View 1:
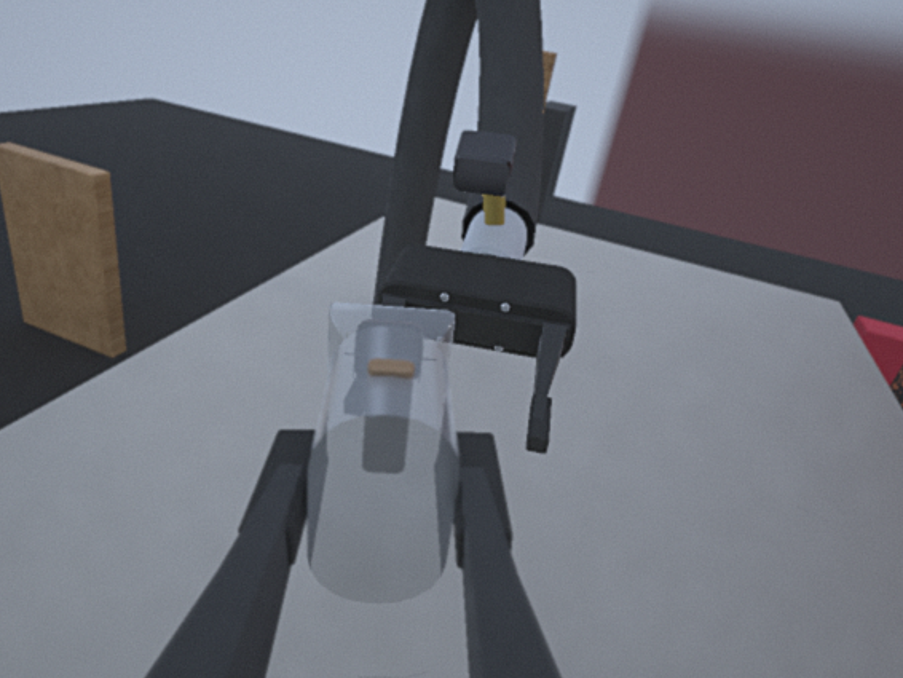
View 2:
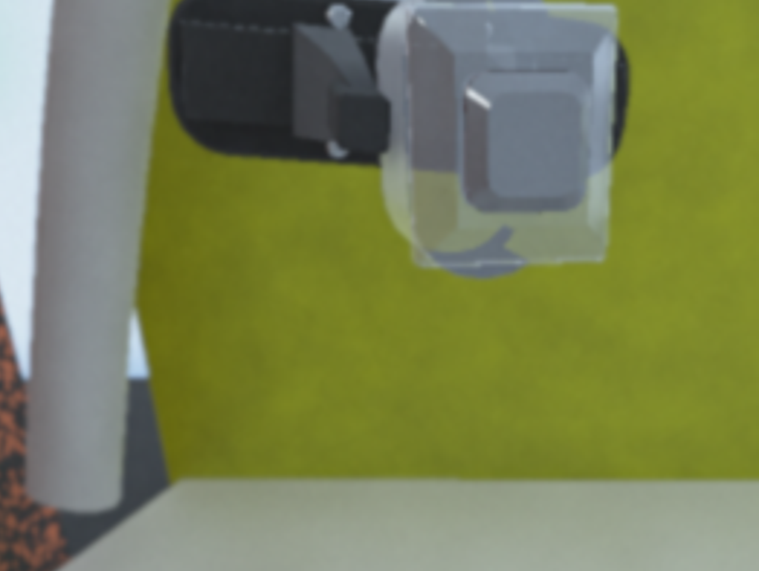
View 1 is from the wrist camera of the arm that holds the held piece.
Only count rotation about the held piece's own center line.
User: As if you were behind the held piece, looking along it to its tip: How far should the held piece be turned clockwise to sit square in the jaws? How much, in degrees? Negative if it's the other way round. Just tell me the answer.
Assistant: -5
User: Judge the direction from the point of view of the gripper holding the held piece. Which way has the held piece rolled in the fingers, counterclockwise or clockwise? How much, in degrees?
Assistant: clockwise, 5°
